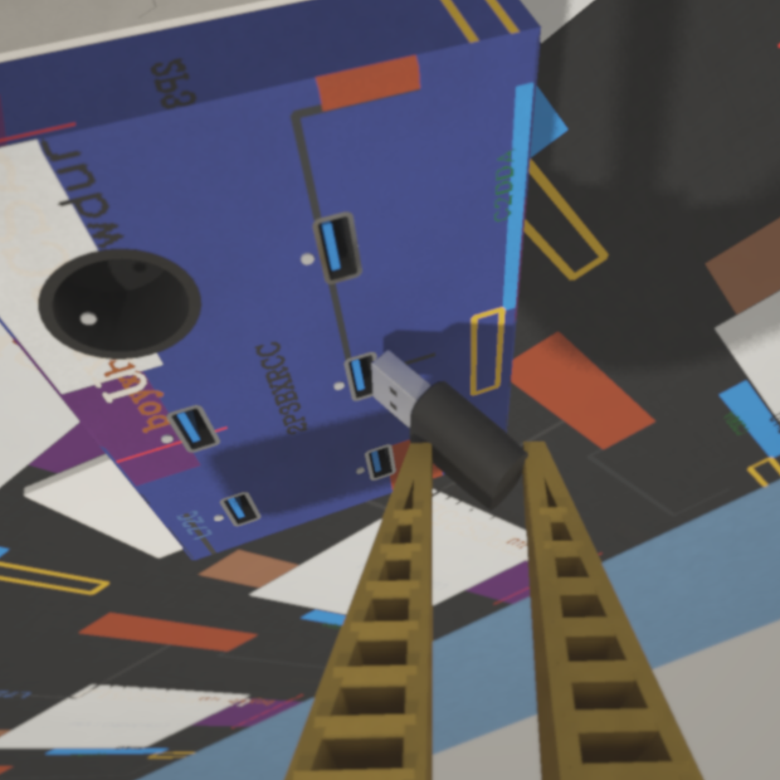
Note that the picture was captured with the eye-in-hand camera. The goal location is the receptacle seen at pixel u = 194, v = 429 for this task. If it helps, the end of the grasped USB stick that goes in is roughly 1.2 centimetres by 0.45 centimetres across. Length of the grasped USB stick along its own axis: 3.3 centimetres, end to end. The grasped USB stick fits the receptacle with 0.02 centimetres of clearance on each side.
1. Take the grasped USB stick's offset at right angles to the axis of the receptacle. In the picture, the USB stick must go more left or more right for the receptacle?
More left
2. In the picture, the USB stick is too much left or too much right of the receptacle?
Too much right
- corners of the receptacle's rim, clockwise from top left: (170, 415), (197, 407), (216, 442), (191, 450)
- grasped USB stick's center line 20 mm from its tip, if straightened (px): (415, 457)
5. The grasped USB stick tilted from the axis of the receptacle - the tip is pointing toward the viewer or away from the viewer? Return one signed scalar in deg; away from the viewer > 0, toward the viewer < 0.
-7.5
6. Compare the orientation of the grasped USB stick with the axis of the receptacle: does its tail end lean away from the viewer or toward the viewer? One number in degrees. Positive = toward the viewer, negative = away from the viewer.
-7.5
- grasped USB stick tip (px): (380, 373)
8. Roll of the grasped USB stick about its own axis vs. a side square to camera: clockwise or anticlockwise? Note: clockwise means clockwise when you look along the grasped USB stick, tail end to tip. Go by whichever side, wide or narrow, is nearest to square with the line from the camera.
clockwise
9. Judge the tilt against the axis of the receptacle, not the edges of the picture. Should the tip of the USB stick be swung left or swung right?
It should be swung right.
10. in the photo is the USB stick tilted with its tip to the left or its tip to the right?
left
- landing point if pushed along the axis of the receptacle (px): (370, 350)
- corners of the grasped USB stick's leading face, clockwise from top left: (370, 363), (388, 348), (388, 382), (372, 396)
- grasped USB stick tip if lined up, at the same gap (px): (200, 454)
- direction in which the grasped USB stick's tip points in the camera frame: [-0.74, -0.63, 0.22]
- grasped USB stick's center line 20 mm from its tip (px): (457, 439)
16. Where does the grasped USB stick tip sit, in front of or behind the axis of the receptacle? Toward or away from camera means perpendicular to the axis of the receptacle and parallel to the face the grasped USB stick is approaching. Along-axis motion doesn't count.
in front
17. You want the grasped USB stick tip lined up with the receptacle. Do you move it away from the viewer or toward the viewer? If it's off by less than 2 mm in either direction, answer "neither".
away
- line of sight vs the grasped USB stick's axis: 67.3°
